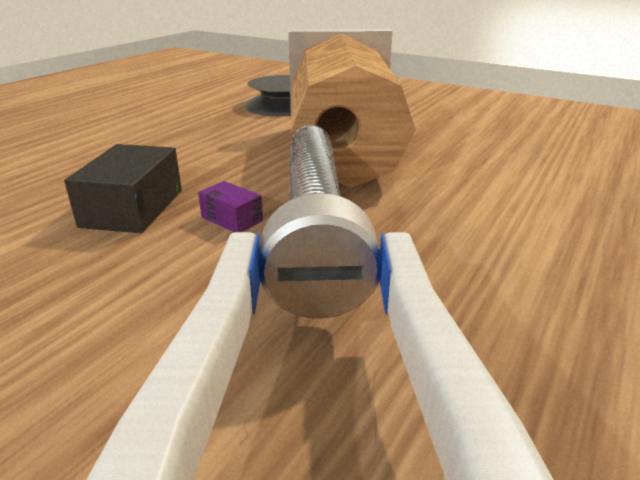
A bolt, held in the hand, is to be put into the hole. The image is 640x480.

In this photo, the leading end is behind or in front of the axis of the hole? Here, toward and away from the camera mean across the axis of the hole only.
behind
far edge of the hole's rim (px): (340, 149)
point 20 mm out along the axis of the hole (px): (341, 142)
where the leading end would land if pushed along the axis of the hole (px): (310, 138)
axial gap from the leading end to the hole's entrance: 7.3 mm
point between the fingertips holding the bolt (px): (319, 254)
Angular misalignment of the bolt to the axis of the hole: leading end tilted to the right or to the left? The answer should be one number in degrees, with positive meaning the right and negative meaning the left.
0
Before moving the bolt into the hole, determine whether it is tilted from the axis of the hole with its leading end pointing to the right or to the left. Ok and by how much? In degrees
0°
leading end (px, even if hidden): (310, 143)
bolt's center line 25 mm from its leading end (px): (312, 163)
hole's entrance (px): (337, 128)
